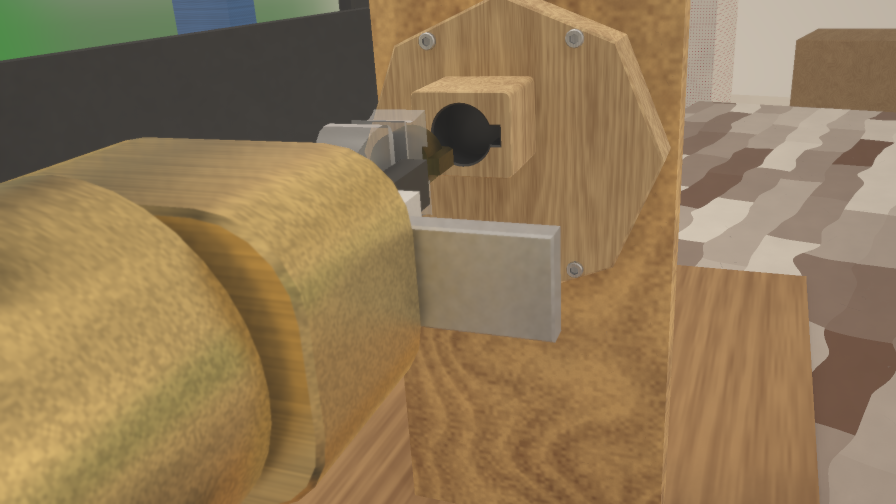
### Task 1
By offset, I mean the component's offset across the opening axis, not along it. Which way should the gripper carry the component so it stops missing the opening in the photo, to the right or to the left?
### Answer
It should carry it to the right.
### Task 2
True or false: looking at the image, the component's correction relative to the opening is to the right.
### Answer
True
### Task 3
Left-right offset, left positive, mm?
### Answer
5.2 mm
